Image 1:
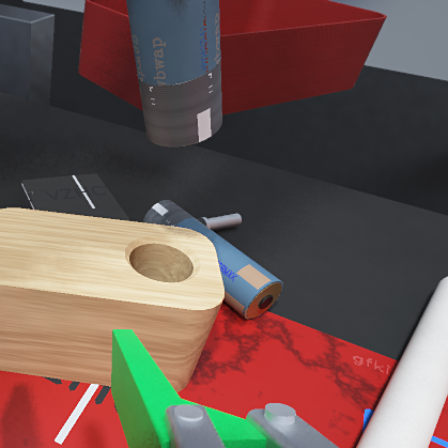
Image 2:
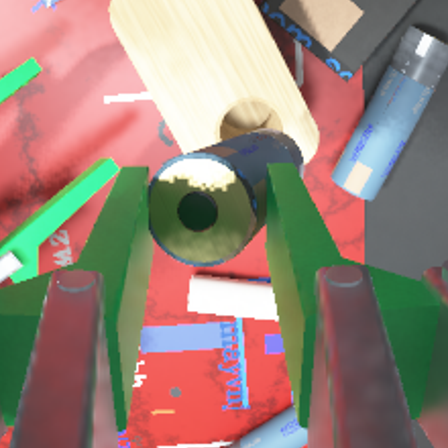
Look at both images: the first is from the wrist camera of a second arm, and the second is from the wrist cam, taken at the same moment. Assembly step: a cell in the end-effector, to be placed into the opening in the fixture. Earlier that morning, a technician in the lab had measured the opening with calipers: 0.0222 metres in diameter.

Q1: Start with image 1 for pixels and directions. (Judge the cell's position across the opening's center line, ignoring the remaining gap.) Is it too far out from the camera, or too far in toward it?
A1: Too far out from the camera, 2.5 mm.
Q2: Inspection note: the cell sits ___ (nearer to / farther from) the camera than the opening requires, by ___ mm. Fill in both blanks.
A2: Farther from, 2.5 mm
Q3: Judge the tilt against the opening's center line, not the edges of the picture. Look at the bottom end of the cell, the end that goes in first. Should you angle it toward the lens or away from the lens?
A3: toward
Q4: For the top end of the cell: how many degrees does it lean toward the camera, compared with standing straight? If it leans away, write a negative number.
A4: +11°
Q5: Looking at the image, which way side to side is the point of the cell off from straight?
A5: Right
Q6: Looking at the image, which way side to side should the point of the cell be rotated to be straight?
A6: Left
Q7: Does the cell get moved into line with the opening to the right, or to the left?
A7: right
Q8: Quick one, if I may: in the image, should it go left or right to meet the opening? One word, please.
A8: right
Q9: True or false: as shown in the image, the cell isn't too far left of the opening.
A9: False
